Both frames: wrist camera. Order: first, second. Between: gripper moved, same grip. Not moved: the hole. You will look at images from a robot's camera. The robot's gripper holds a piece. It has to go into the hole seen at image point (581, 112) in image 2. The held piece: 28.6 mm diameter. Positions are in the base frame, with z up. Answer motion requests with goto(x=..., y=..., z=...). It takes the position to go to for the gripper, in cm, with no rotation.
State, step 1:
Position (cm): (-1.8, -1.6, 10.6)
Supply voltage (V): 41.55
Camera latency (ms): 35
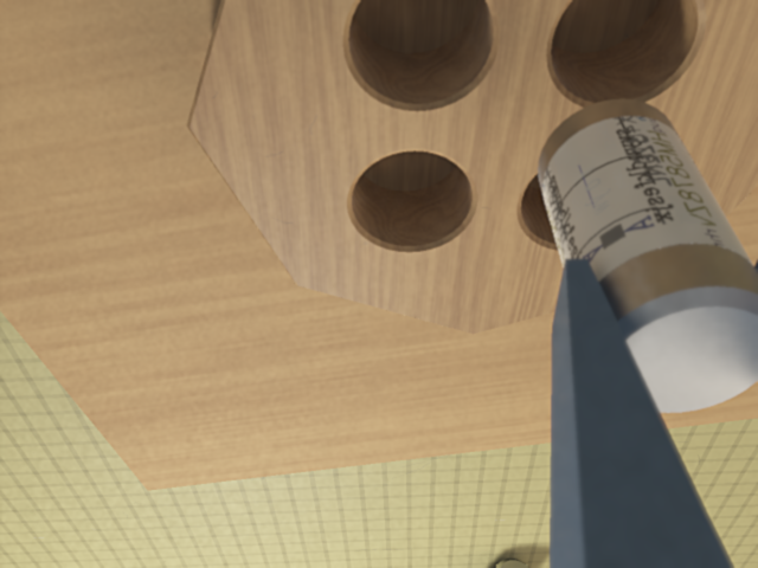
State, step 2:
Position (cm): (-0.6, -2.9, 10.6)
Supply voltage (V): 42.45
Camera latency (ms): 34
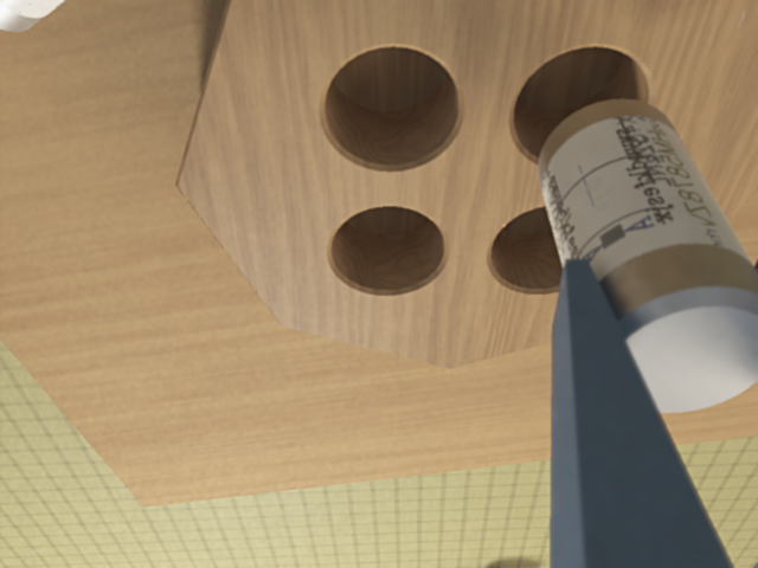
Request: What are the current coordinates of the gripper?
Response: (-0.6, -2.9, 10.6)
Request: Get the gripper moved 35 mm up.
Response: goto(x=-0.6, y=-2.9, z=14.1)
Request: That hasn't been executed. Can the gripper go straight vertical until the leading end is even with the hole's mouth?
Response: goto(x=-0.6, y=-2.9, z=8.5)
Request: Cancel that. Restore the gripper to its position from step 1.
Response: goto(x=-1.8, y=-1.6, z=10.6)
